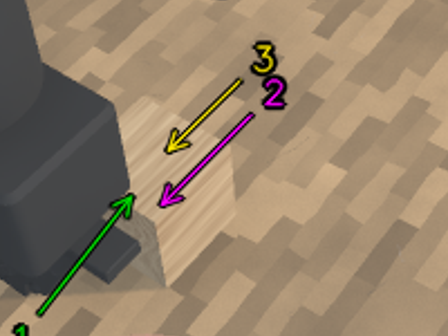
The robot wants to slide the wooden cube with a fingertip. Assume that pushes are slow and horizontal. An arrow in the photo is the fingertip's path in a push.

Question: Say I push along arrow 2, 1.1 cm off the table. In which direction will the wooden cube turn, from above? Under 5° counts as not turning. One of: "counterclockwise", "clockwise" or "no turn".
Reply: no turn
